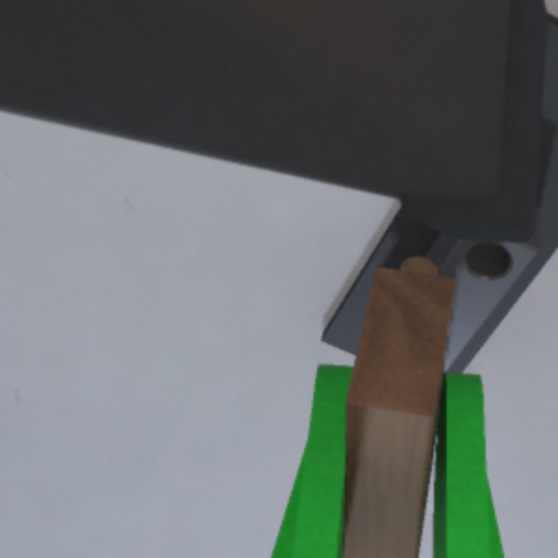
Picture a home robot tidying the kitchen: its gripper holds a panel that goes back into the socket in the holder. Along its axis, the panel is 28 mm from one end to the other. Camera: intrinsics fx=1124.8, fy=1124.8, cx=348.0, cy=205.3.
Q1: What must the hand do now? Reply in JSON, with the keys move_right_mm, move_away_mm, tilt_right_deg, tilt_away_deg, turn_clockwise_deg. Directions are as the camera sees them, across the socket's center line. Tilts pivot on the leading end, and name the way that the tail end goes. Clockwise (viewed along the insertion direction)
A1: {"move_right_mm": 4.4, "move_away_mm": -0.7, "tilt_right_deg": 1, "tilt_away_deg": -5, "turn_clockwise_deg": 22}
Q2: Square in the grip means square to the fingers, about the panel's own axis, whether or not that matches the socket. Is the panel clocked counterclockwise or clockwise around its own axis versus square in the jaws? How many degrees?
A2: 0 degrees
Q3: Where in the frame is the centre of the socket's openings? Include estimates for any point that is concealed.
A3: (446, 318)
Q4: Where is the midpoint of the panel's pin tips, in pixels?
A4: (414, 328)
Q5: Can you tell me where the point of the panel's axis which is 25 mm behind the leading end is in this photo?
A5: (387, 477)
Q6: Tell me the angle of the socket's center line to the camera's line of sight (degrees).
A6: 43 degrees
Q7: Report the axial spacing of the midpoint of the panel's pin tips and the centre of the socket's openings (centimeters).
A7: 0.21 cm
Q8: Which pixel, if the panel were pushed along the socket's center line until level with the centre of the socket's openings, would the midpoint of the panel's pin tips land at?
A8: (415, 318)
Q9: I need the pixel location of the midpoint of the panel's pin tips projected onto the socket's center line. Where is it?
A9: (445, 328)
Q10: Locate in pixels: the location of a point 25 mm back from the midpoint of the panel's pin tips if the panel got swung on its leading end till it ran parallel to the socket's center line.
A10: (393, 467)
